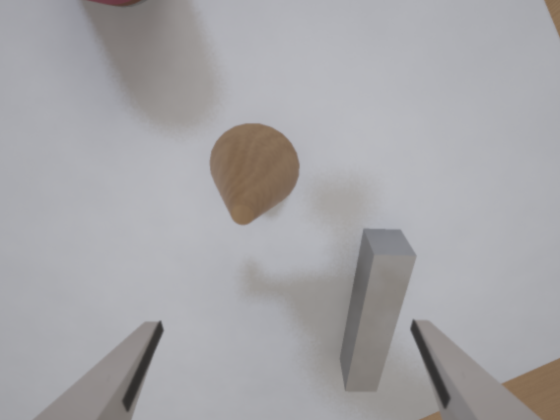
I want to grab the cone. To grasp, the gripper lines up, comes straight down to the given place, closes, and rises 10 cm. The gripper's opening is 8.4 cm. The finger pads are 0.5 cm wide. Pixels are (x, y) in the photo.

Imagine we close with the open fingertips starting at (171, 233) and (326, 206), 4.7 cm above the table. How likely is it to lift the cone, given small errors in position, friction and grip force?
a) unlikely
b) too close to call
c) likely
a
